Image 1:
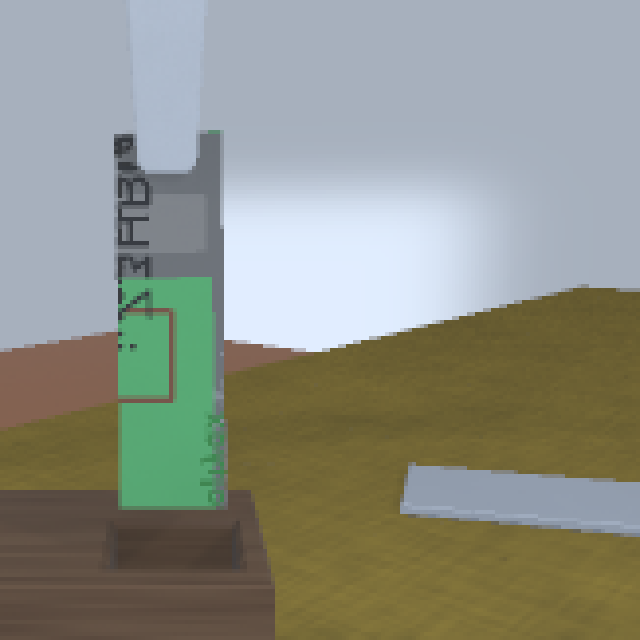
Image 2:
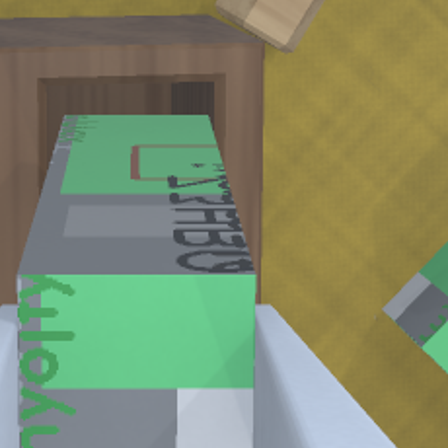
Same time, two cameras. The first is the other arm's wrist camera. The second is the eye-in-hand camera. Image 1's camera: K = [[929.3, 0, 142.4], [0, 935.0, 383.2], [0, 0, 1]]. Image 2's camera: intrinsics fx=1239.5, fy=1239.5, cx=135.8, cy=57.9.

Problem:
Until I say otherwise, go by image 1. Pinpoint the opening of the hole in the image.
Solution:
(173, 543)
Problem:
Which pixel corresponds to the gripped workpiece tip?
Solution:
(173, 498)
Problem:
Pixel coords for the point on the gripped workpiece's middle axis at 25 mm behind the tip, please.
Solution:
(171, 395)
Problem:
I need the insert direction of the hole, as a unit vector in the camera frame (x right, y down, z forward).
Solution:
[0.02, 0.98, 0.21]
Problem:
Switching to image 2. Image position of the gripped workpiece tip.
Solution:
(136, 184)
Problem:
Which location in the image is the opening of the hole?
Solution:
(132, 169)
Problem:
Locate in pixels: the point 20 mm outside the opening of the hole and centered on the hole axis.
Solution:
(151, 196)
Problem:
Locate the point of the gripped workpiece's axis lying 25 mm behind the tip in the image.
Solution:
(136, 225)
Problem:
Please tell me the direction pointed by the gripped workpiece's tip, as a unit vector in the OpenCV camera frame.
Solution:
[0.00, -0.15, 0.99]
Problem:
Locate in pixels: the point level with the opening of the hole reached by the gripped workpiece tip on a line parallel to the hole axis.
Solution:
(126, 169)
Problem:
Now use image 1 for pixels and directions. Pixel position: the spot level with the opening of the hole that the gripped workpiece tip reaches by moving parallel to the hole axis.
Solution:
(173, 541)
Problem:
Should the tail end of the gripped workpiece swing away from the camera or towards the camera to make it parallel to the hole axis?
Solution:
Towards
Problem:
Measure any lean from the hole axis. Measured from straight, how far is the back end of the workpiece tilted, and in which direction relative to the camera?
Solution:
9°, away from the camera
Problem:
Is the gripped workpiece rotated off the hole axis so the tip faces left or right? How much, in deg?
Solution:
0°
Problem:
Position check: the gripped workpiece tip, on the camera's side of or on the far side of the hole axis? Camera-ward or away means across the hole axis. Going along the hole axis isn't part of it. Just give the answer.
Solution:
Far side
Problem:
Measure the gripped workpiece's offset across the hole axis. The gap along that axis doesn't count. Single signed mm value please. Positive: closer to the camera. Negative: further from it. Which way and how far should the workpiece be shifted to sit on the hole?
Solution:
1.2
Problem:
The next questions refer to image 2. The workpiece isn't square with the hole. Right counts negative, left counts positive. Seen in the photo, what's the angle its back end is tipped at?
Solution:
9°
